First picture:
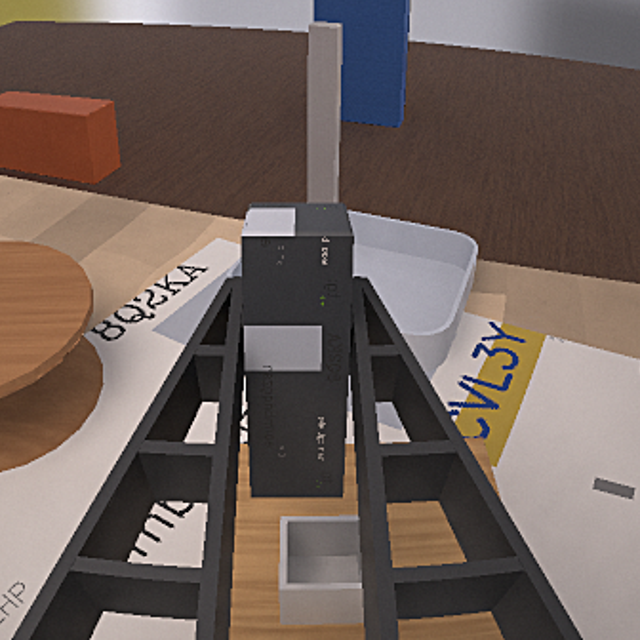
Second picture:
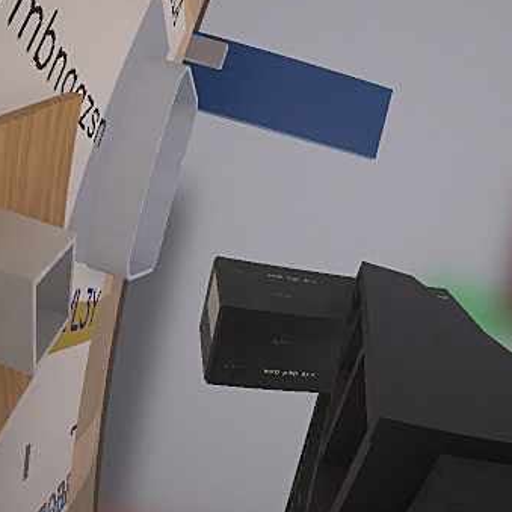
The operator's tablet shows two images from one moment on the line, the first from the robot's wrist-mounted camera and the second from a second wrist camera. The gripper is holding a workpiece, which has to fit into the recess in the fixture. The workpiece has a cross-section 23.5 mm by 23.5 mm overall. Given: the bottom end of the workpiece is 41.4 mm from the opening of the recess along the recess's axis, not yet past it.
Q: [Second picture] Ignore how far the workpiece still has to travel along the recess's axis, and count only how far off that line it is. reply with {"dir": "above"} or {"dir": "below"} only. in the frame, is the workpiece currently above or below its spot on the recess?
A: {"dir": "above"}
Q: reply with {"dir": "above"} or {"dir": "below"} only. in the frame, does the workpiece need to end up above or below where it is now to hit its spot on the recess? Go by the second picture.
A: {"dir": "below"}
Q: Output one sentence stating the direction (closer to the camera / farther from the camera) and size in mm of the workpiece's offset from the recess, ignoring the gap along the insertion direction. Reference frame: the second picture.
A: The workpiece is 5 mm closer to the camera.
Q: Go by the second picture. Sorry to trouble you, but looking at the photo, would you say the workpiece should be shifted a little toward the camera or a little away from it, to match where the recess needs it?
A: away
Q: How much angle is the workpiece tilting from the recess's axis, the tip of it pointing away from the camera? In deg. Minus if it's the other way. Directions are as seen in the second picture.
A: -9
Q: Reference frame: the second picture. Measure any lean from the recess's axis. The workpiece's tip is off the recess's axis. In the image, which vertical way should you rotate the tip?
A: Up
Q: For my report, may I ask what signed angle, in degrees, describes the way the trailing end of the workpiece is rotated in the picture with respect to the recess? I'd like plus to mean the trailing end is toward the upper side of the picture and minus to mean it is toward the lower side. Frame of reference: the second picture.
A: +6°
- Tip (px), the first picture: (296,472)
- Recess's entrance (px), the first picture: (325,551)
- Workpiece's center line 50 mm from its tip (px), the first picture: (297,307)
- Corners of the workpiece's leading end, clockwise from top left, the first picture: (258,448), (335,448), (339,498), (254,498)
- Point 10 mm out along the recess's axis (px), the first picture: (326,534)
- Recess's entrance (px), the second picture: (54,302)
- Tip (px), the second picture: (208,317)
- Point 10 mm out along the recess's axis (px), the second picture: (88,313)
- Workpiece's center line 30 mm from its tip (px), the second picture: (319,331)
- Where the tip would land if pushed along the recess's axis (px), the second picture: (55,273)
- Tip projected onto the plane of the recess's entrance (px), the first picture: (296,551)
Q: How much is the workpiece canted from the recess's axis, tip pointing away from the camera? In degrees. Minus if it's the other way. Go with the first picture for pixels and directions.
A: -11
